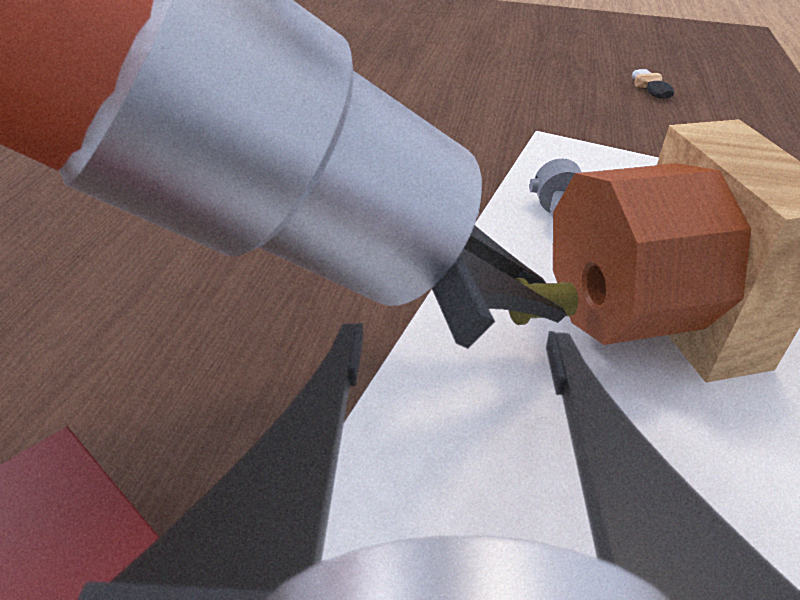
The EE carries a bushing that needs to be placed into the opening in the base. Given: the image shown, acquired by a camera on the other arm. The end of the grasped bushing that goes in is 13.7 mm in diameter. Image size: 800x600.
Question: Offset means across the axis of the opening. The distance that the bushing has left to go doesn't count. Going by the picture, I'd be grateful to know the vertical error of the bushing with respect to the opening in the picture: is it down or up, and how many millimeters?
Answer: Down, 4 mm

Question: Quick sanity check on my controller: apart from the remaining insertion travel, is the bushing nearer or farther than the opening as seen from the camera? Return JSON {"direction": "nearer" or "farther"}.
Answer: {"direction": "farther"}

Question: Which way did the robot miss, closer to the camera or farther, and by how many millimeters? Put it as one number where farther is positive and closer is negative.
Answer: +4 mm

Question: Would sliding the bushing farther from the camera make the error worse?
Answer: Yes

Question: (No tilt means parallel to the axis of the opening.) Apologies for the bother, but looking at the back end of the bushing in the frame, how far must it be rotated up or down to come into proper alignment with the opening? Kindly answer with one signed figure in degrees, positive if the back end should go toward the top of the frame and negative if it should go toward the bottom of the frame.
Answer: -4.8°

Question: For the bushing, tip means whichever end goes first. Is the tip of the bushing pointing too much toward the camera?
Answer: No

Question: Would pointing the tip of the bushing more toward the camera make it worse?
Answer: No
